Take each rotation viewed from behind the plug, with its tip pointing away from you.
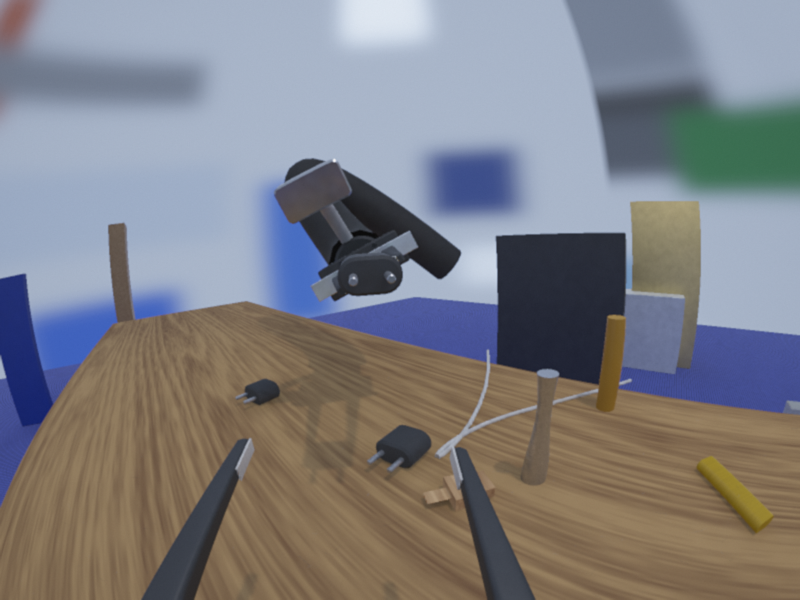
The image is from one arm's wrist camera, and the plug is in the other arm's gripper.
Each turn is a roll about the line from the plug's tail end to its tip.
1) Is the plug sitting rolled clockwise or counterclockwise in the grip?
Counterclockwise
